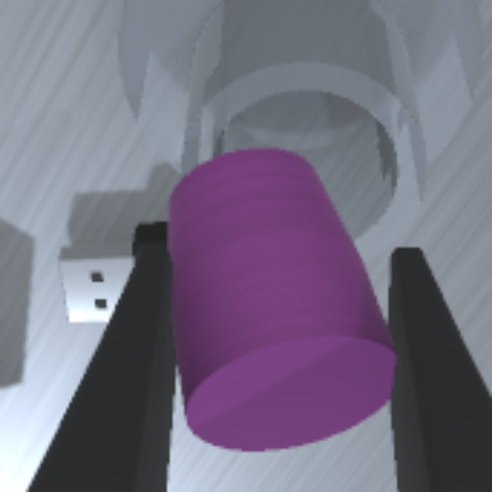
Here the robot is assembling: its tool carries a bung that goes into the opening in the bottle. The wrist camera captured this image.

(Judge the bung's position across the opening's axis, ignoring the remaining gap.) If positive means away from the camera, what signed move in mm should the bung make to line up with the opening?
+0.8 mm
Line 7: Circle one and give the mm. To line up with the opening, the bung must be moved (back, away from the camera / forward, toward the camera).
Back, away from the camera, 0.8 mm
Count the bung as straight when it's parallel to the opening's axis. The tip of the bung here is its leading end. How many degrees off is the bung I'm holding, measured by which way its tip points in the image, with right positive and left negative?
-12°
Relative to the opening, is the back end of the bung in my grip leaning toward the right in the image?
Yes
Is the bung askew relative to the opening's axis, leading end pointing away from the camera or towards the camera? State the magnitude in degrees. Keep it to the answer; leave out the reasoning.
towards, 23°
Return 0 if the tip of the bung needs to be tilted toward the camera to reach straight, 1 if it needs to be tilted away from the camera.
1
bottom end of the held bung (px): (244, 197)
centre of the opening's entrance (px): (304, 174)
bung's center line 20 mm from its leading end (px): (284, 356)
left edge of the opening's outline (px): (210, 174)
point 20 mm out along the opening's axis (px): (307, 274)
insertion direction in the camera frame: [0.00, -0.53, 0.85]
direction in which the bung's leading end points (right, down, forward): [-0.21, -0.80, 0.56]
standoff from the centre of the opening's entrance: 6.5 mm
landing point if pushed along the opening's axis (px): (245, 167)
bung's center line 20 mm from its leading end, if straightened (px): (239, 305)
